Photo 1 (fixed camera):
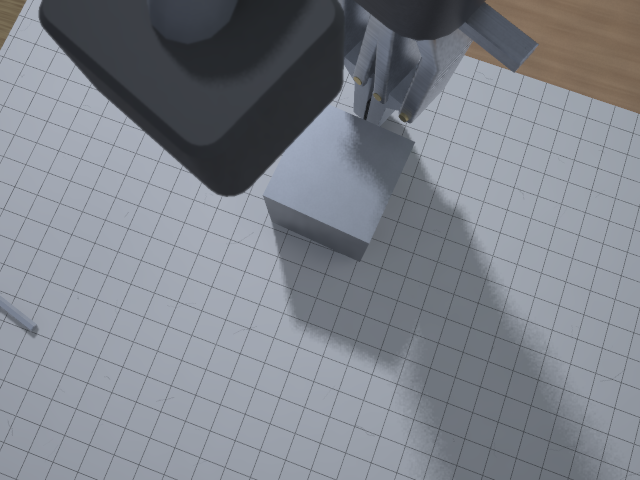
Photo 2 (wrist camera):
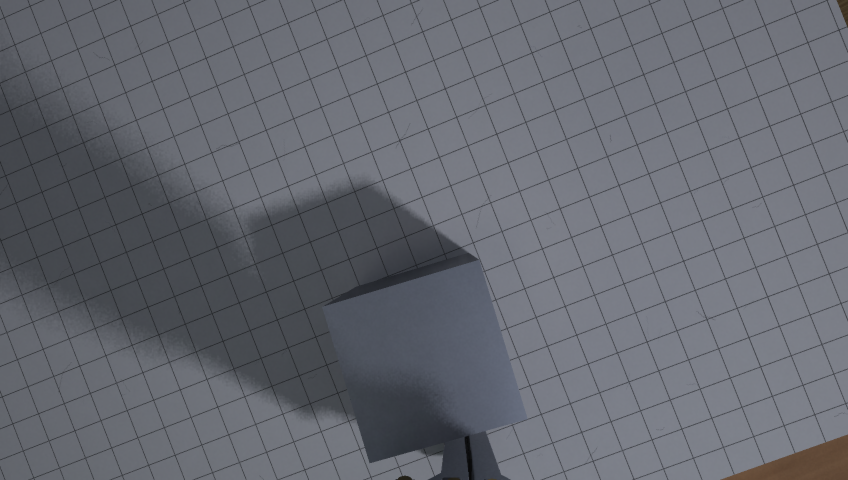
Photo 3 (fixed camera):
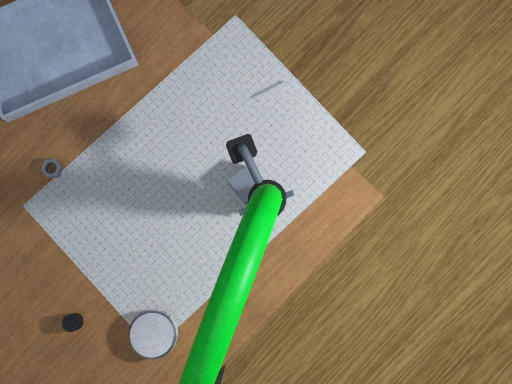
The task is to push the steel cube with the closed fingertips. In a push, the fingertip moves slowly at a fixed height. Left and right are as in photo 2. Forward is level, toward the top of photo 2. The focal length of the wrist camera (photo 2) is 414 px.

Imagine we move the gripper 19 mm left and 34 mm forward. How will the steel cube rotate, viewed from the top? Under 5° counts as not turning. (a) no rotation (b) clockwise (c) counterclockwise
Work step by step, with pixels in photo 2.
The push goes from (465, 456) to (418, 371).
In photo 2, it goes mostly up.
The center of mass is at (427, 341). Projected to the push's height, it's at (428, 332).
The push's line passes left of the center of mass.
Pushing up, left of the center of mass, turns it clockwise.
Answer: b
